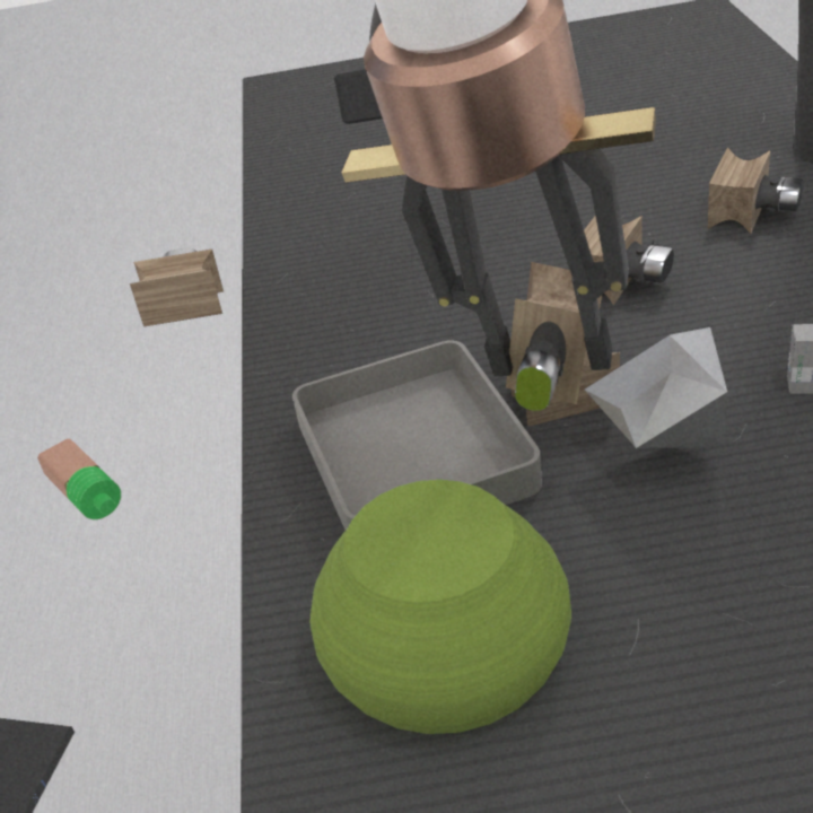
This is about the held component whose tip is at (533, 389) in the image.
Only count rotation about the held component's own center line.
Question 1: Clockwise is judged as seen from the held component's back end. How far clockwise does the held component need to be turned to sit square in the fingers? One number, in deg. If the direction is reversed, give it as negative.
17
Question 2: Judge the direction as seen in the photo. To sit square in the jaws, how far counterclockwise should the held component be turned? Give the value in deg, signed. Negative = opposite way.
17
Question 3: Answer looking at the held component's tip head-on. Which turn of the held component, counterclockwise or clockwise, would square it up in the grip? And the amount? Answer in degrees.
Counterclockwise, 17 degrees
